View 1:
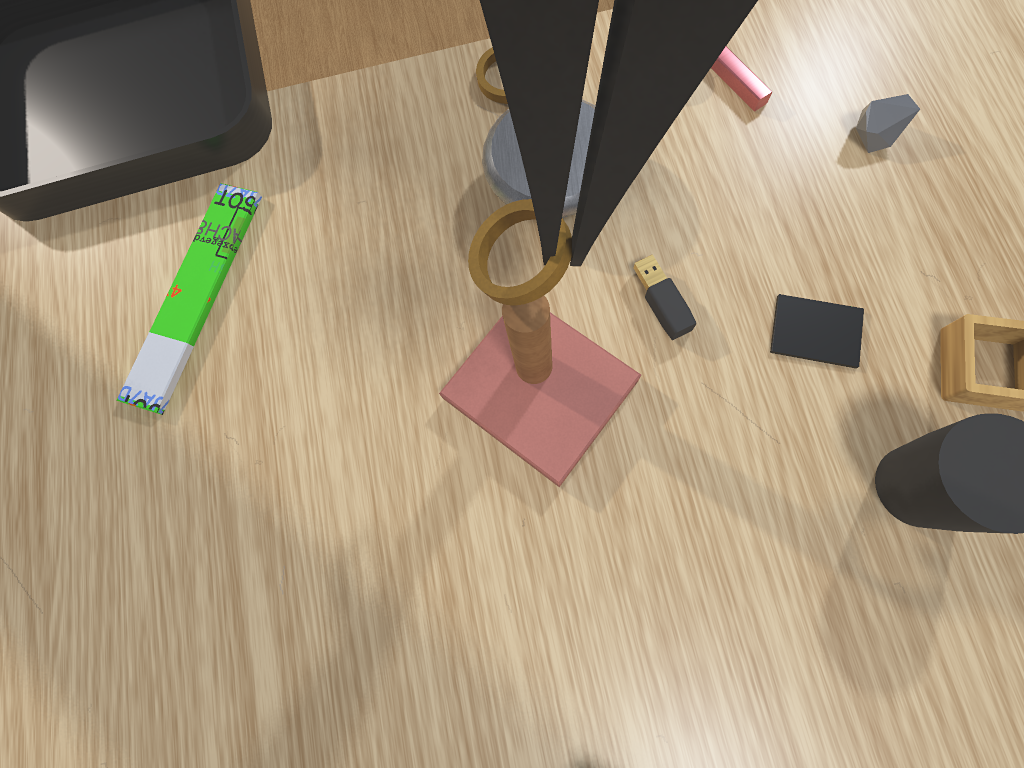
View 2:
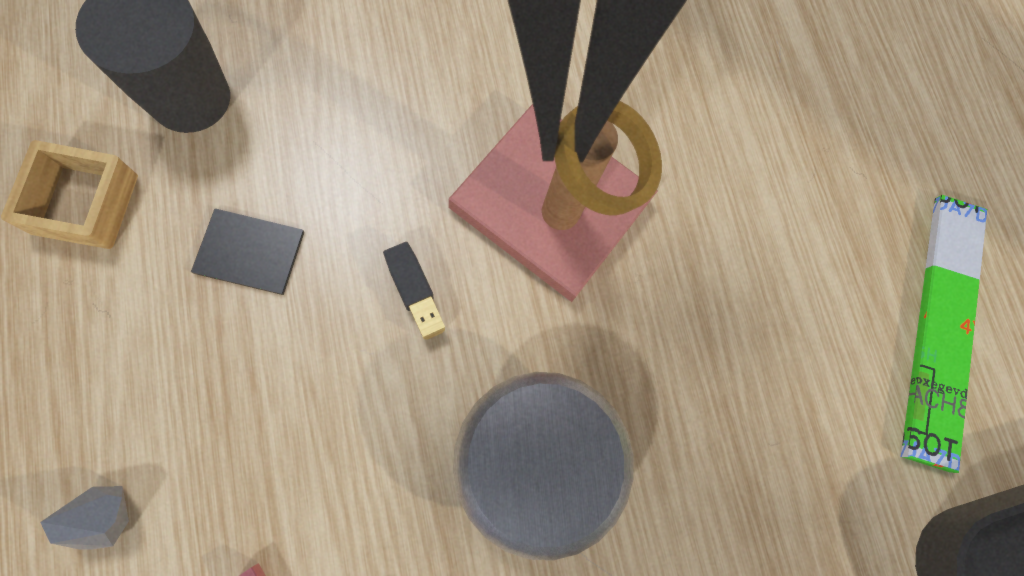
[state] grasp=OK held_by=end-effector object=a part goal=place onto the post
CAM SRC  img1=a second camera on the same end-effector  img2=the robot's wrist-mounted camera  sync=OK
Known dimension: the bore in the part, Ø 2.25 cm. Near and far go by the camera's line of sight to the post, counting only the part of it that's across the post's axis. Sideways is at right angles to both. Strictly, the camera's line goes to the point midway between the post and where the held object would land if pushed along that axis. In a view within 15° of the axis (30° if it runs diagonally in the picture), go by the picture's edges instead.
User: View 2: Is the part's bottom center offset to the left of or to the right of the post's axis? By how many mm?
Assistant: right, 4.9 mm
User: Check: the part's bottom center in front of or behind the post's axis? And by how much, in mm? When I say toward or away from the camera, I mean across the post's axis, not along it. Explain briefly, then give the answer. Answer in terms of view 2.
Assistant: View 2: bottom at (602, 160), post at (593, 136)
View 1: bottom at (523, 256), post at (525, 309)
Let g be the gap along the axis, d the offset away from view 2's camera, and s the offset to the right in view 2
s ≈ 4.9 mm
In view 2 it looks -4.3 mm out along the axis: 0.5 g + 0.86 d - 0.02 s = -4.3
In view 1 it looks 14.4 mm out along the axis: 0.38 g - 0.78 d + 0.49 s = 14.4
Solving: g = 9.8 mm, d = -10.6 mm
Final answer: in front, 10.6 mm
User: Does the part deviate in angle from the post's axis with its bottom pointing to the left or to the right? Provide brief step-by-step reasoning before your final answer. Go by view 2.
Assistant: Bottom at (602, 160)
10 mm back along its center line: (626, 145)
If it were straight, that would be at (612, 141)
The difference has a component of 14.7 px to the right
At about 4.22 px/mm, that's 14.7 / 4.22 = 3.5 mm
Its rear end leans asin(3.5 / 10) = 20° that way, so its bottom points to the left
Final answer: left
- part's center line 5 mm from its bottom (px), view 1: (515, 248)
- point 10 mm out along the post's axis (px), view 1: (523, 295)
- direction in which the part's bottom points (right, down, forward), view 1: [0.43, 0.27, 0.86]
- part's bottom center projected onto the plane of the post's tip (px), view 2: (594, 176)
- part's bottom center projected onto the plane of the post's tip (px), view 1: (525, 272)
